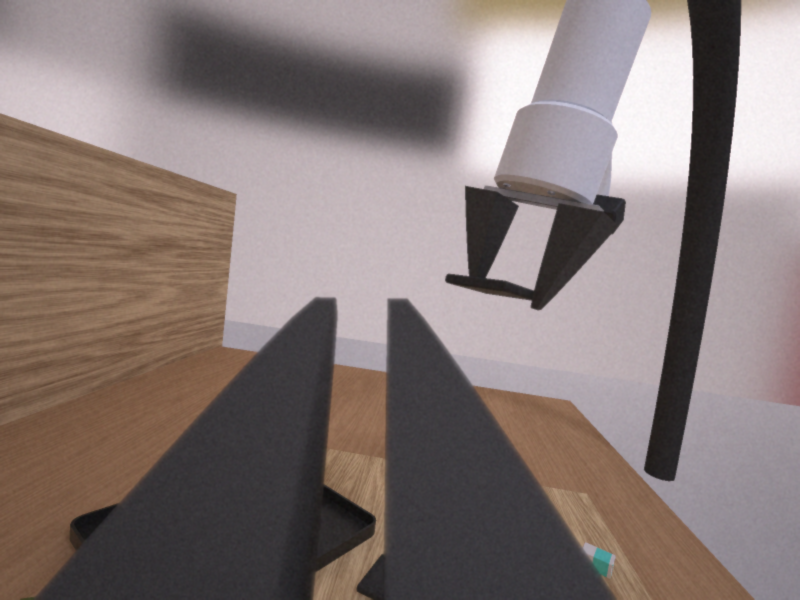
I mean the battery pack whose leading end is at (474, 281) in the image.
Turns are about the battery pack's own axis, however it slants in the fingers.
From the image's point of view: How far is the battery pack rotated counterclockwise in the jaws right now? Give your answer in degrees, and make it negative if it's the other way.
10.3
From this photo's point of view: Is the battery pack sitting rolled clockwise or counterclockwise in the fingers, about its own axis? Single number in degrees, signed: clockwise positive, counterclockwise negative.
-10.3
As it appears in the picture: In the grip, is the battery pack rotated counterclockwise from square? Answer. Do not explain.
yes
